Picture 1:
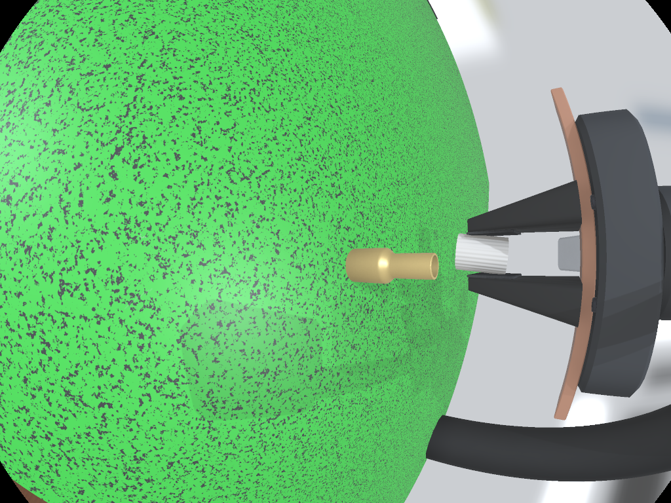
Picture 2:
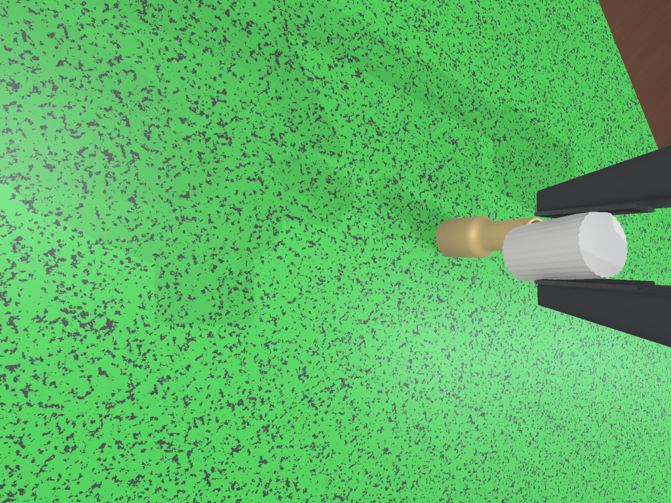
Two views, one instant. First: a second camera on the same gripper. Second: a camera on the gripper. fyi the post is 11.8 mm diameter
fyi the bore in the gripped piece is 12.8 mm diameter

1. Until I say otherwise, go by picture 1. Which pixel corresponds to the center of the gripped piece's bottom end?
[458, 251]
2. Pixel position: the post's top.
[435, 266]
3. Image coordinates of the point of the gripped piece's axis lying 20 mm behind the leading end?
[498, 255]
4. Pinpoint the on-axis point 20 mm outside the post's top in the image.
[479, 266]
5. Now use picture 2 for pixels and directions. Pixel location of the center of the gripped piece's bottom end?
[524, 253]
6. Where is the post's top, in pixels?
[537, 234]
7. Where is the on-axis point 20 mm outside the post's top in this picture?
[598, 230]
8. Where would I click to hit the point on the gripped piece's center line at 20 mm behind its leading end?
[586, 245]
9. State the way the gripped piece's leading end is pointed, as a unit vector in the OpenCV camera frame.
[-0.32, 0.11, 0.94]
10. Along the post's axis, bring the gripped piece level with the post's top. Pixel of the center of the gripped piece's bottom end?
[505, 253]
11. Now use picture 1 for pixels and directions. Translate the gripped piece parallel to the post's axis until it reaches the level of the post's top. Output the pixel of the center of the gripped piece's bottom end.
[444, 251]
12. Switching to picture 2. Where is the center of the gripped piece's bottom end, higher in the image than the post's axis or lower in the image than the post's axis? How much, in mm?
lower, 6.3 mm
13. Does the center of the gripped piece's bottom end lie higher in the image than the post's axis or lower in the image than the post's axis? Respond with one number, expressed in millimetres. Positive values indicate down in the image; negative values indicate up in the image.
6.3
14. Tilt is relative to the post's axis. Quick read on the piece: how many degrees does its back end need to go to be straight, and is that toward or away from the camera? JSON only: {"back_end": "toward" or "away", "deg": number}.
{"back_end": "away", "deg": 5}
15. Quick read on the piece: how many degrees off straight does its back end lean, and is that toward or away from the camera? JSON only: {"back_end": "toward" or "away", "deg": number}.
{"back_end": "toward", "deg": 5}
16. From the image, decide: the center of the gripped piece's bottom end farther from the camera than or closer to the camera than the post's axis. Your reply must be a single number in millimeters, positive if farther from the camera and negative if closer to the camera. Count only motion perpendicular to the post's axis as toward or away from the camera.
-15.7
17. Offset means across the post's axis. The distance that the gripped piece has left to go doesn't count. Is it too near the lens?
Yes
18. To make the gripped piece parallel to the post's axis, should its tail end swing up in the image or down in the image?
down
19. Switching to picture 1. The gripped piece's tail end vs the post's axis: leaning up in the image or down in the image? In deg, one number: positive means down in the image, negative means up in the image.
6
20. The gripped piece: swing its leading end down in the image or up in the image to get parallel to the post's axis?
down
